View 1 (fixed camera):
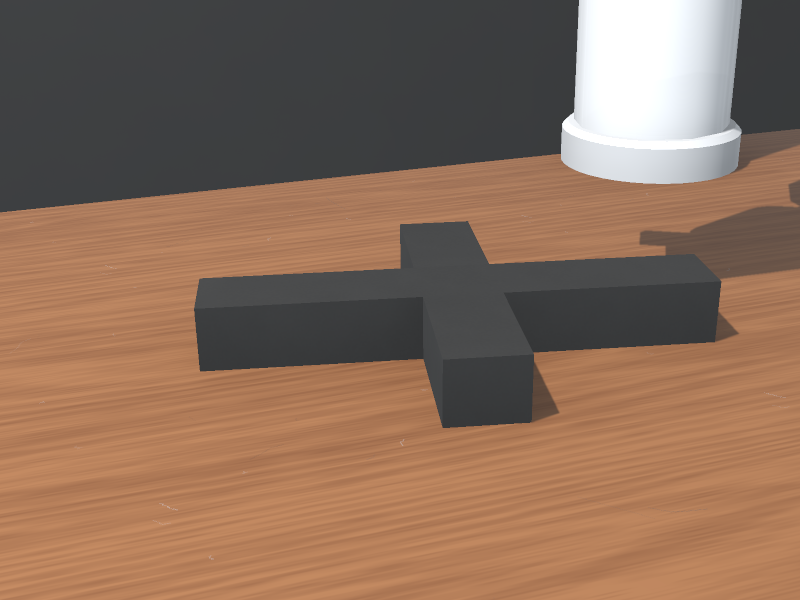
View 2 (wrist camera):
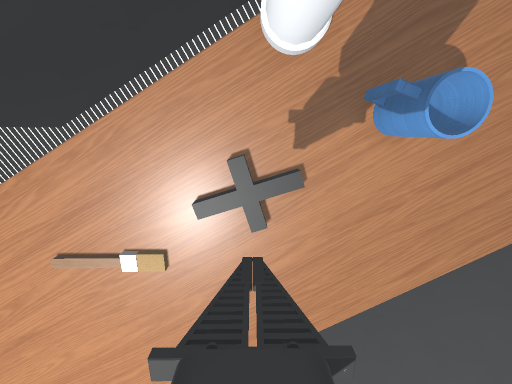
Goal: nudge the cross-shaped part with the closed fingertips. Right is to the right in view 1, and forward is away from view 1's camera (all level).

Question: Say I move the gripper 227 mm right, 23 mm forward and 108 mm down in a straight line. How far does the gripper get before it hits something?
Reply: All the way
